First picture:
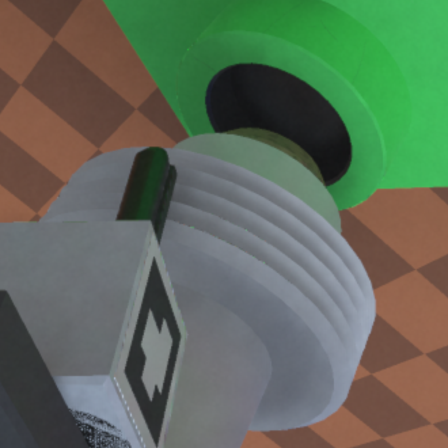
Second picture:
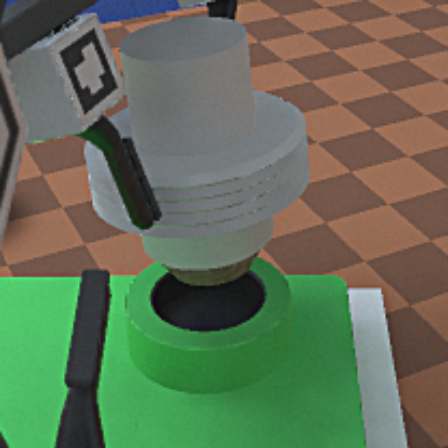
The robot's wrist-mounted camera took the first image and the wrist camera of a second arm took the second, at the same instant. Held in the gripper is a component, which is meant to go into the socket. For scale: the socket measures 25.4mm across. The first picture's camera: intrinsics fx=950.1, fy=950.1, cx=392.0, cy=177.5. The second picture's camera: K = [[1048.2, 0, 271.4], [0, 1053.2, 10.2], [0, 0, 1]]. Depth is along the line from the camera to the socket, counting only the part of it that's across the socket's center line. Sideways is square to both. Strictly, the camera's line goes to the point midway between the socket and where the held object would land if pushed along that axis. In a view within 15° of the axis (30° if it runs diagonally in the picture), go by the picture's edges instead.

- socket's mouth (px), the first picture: (277, 129)
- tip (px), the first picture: (268, 171)
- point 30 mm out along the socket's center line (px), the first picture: (183, 262)
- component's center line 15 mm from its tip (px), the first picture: (232, 239)
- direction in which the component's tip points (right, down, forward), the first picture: [0.28, -0.69, 0.67]
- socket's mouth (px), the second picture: (208, 294)
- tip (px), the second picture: (212, 262)
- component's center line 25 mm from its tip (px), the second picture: (199, 164)
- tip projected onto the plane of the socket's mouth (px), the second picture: (213, 283)
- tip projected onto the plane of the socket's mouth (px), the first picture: (283, 148)

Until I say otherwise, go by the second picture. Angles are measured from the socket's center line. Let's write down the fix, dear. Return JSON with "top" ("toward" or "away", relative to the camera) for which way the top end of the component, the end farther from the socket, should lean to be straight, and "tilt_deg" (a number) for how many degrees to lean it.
{"top": "toward", "tilt_deg": 3}

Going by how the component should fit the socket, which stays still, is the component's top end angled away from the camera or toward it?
The top end is angled 3 degrees away from the camera.

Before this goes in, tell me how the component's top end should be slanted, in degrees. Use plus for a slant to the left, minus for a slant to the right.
-5°

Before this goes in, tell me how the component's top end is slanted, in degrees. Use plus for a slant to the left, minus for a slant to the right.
+5°

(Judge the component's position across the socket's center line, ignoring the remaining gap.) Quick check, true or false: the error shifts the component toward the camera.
False

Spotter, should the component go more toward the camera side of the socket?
Yes

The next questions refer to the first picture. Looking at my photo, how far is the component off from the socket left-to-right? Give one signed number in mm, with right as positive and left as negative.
+3 mm

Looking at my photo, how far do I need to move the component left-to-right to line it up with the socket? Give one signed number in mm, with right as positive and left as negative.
-3 mm
